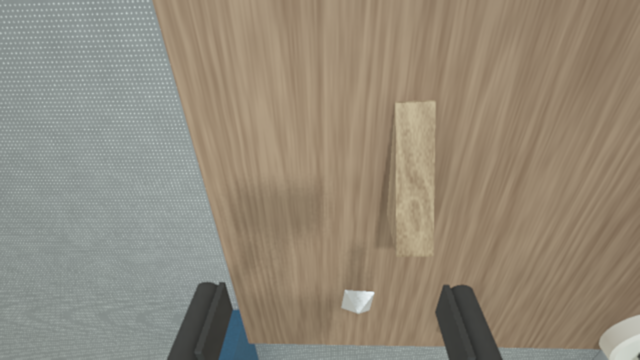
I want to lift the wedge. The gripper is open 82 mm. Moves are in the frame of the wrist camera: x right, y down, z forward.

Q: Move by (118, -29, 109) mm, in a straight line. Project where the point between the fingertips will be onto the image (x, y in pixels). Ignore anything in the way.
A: (487, 203)

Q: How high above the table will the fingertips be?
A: 24 mm

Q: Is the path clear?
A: No.
